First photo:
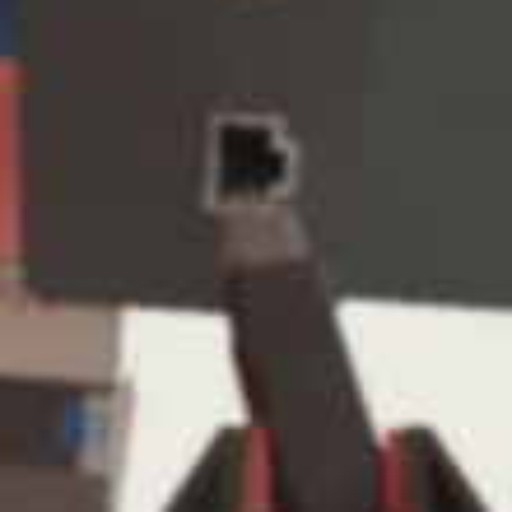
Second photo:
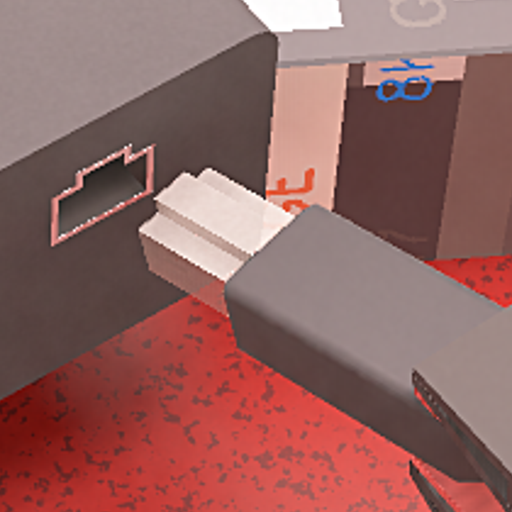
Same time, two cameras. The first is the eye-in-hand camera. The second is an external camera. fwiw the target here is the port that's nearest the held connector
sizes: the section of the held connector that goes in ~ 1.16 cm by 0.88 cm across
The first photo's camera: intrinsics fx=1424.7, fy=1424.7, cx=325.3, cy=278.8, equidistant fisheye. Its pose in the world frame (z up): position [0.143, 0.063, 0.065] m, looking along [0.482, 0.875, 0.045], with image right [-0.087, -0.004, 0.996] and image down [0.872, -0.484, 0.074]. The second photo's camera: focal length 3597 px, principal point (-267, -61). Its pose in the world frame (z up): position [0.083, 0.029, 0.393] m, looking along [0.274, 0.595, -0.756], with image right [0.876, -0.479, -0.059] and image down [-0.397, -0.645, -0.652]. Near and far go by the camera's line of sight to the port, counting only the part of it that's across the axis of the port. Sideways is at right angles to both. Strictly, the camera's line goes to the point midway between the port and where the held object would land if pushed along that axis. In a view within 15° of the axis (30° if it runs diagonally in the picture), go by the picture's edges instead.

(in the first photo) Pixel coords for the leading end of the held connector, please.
(249, 226)

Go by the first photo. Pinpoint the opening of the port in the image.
(243, 164)

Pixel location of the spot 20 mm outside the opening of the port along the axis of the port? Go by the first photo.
(235, 240)

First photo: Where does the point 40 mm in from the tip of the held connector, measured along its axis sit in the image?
(318, 462)

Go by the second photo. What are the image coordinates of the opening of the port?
(102, 195)

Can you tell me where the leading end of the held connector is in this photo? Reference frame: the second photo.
(177, 217)

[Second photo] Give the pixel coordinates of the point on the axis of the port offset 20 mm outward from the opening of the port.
(206, 316)

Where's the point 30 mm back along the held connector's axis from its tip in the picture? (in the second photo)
(378, 334)

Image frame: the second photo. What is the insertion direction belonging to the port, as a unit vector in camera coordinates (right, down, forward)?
[-0.52, -0.63, 0.58]

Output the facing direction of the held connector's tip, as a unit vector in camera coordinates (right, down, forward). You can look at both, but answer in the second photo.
[-0.63, -0.37, 0.68]

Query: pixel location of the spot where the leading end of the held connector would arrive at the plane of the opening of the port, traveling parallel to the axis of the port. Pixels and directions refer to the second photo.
(135, 169)

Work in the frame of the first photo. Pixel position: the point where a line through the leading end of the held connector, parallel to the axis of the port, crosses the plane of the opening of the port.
(252, 196)

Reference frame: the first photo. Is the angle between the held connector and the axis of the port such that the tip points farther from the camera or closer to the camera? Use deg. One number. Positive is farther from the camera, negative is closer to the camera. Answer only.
-10.3

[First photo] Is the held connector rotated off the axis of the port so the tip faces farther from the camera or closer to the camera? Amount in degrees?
Closer, 10.3°

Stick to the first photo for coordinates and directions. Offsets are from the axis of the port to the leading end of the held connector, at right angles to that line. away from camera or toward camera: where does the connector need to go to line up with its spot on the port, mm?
toward camera, 4.5 mm

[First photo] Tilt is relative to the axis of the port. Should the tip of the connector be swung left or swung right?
It should be swung right.

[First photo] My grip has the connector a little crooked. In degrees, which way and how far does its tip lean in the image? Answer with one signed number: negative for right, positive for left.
14.3°

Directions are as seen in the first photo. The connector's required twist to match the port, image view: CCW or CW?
CW

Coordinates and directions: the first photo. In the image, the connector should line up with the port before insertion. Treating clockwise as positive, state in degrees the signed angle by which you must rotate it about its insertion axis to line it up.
+5.0°

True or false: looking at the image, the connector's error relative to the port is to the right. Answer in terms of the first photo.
True
